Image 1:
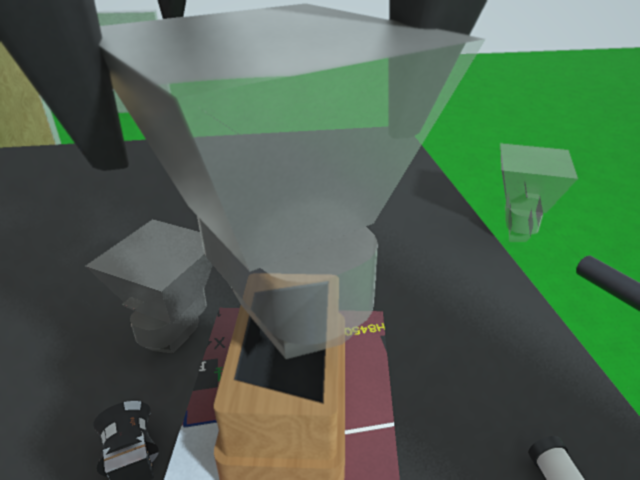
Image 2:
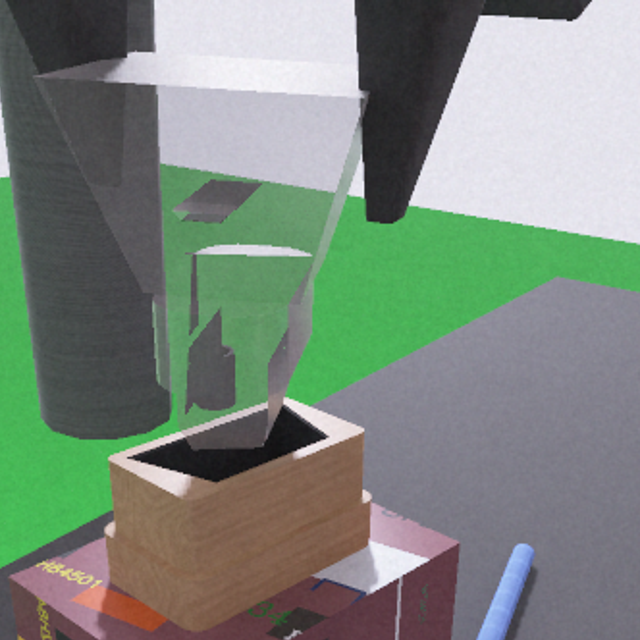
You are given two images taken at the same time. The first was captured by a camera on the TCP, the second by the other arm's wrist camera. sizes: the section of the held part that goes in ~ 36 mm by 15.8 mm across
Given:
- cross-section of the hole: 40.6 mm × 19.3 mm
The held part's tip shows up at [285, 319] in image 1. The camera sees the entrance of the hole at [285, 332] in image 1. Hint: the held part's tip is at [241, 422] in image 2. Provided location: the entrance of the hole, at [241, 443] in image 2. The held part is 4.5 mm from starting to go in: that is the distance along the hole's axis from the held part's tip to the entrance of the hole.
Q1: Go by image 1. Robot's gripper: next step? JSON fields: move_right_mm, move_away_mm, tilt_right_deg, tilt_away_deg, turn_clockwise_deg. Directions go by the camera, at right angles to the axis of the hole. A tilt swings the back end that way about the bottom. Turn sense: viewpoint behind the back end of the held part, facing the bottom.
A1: {"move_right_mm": -0.1, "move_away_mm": 0.3, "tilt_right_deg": 0, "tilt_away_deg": 0, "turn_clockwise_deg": 37}
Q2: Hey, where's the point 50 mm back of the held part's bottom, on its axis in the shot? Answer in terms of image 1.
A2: [270, 118]
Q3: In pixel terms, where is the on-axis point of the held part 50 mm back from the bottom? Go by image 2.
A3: [236, 161]
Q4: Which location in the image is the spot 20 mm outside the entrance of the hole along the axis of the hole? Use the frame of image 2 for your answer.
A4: [239, 348]
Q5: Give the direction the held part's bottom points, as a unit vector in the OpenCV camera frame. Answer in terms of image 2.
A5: [-0.05, 0.87, 0.48]
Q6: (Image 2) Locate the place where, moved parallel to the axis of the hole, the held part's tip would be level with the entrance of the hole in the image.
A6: [242, 442]
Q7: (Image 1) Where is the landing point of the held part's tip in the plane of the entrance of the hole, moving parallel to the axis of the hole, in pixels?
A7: [286, 333]
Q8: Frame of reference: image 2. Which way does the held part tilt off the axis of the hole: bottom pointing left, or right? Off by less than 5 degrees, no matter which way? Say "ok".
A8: ok
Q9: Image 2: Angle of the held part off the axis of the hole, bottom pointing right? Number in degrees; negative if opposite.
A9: -0.3
